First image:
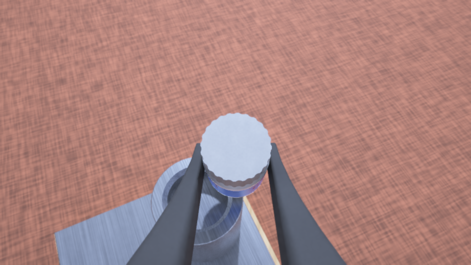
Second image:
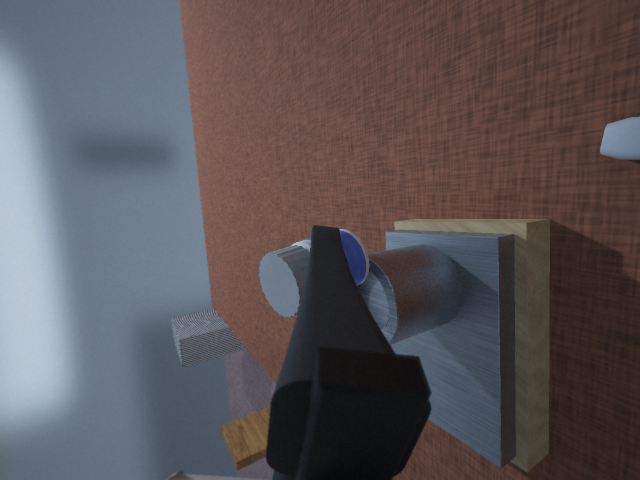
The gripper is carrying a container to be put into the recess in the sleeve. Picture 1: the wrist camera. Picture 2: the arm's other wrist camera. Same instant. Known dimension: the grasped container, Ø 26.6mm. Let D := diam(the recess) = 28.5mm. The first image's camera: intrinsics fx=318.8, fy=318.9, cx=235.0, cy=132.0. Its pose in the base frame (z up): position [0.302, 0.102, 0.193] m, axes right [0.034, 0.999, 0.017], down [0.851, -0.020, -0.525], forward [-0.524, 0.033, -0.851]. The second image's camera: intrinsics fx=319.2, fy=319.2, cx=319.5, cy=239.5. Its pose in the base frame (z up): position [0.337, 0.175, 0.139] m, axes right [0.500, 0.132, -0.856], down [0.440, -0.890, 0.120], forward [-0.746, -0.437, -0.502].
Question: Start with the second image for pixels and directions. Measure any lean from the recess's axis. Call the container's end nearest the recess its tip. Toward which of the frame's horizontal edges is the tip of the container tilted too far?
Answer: Toward the top edge

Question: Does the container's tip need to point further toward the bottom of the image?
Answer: Yes

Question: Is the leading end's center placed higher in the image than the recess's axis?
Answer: Yes

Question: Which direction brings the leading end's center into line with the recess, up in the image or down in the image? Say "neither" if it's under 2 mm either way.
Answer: Down

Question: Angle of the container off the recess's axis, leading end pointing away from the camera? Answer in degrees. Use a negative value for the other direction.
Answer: 9

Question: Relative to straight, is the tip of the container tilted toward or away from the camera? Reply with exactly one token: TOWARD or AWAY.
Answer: AWAY

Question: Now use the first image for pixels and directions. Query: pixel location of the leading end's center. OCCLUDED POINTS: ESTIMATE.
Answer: (236, 169)

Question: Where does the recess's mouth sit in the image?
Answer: (197, 197)

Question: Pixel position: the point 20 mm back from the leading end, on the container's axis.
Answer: (236, 159)

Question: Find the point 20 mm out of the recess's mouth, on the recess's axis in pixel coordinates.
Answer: (193, 180)

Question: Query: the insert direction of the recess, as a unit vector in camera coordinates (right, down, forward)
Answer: [-0.02, 0.52, 0.85]

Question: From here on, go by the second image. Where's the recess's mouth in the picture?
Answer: (364, 301)

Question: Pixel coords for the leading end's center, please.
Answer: (348, 256)

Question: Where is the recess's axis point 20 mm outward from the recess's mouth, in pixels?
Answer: (327, 311)

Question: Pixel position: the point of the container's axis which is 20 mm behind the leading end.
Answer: (316, 269)

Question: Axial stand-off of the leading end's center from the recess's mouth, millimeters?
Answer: 5 mm

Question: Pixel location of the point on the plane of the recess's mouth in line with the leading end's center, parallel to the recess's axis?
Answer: (356, 255)

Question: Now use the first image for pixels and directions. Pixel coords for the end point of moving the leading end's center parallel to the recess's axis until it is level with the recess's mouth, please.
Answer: (235, 173)
